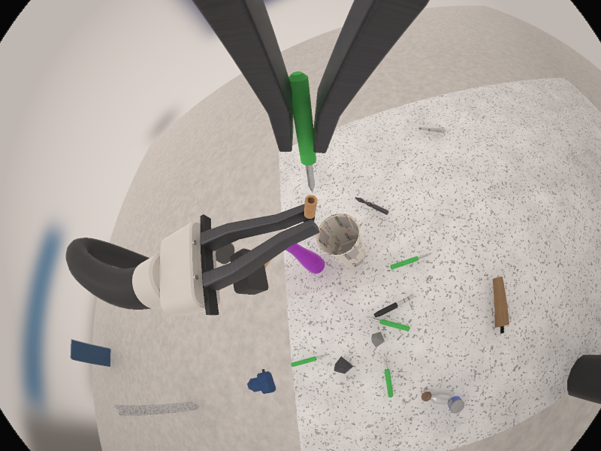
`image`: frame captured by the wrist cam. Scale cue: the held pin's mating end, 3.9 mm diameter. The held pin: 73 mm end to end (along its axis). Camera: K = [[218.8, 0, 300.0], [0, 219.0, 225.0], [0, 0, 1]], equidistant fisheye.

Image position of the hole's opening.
(311, 200)
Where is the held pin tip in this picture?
(312, 191)
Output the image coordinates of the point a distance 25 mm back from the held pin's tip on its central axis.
(308, 161)
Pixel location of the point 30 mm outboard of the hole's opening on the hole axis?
(314, 169)
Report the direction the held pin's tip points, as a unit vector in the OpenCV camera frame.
[0.12, 0.49, 0.86]
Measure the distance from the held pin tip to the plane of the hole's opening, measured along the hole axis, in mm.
11
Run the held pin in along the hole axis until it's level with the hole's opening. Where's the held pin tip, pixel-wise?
(311, 201)
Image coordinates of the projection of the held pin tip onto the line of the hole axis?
(312, 190)
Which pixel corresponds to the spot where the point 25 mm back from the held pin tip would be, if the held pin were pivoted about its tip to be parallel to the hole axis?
(315, 163)
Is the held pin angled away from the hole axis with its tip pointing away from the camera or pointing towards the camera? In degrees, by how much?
2.0° towards
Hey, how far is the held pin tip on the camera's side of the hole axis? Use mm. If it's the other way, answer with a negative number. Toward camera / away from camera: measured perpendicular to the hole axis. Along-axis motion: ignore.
1
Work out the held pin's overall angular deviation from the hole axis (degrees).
8.1
